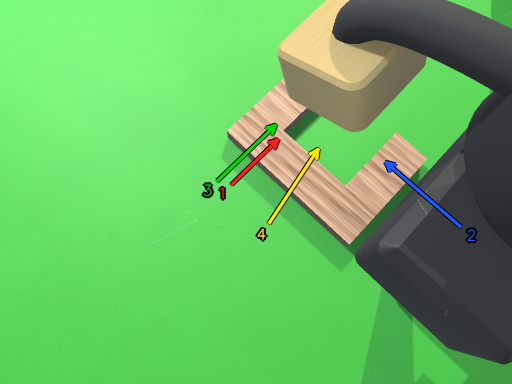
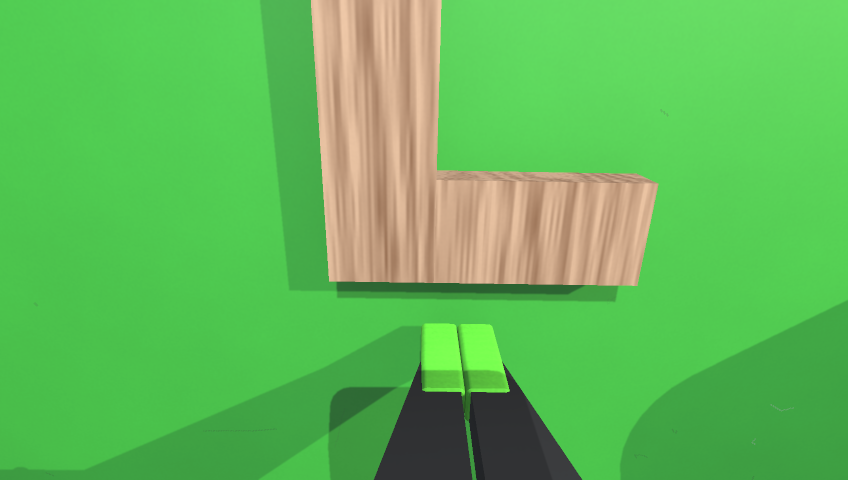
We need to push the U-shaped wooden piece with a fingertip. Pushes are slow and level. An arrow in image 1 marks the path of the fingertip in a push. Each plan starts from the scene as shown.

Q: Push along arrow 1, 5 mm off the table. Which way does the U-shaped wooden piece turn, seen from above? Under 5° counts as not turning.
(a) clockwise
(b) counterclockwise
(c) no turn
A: a

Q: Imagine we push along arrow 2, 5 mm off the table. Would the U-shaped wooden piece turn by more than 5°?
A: Yes
